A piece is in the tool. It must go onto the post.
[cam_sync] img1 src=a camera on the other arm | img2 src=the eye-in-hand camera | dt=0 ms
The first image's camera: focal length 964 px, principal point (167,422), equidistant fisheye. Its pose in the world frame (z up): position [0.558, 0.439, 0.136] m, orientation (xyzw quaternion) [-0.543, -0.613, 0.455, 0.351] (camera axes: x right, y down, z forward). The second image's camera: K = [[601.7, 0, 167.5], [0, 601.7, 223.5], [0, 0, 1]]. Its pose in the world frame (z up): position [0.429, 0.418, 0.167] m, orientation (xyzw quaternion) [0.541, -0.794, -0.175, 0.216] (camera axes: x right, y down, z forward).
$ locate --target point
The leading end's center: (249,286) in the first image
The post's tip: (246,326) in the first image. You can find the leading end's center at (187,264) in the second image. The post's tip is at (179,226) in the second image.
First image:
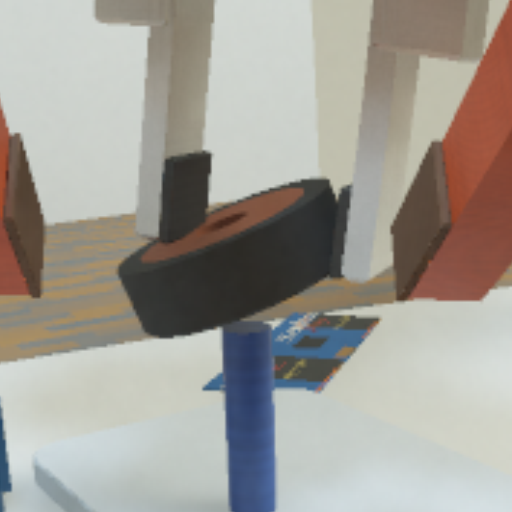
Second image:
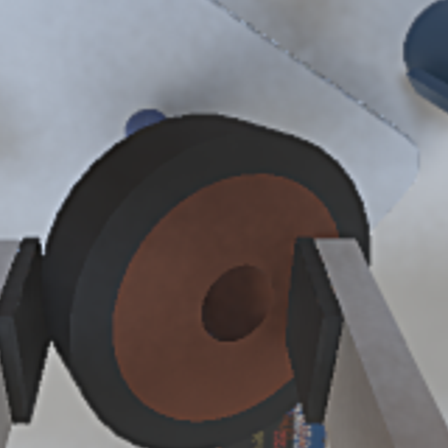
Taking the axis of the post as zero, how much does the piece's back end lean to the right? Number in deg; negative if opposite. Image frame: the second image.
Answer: +20
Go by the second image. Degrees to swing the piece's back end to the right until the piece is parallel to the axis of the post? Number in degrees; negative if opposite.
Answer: -20
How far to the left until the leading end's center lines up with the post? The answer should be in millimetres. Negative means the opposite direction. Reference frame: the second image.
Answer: -0.7
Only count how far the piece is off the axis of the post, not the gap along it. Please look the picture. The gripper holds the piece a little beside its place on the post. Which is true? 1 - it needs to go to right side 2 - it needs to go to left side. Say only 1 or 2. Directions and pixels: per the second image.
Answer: 1
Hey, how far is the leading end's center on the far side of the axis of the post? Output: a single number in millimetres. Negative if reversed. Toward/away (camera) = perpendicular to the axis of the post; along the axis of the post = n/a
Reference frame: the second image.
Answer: +1.9
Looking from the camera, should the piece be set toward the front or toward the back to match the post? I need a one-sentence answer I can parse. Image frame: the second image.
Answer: It should be set toward the front.
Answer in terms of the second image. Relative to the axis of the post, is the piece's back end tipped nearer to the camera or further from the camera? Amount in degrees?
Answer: Nearer, 5 degrees
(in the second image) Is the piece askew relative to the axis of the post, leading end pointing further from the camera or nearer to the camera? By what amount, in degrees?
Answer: Further, 5 degrees
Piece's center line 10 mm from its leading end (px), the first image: (229,239)
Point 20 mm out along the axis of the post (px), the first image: (241,224)
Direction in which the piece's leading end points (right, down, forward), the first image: [0.41, 0.86, 0.31]
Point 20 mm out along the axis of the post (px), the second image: (206,308)
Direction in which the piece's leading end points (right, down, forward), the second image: [-0.44, -0.31, 0.84]
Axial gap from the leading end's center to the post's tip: 7.5 mm
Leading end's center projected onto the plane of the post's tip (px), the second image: (178,237)
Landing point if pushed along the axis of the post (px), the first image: (251,324)
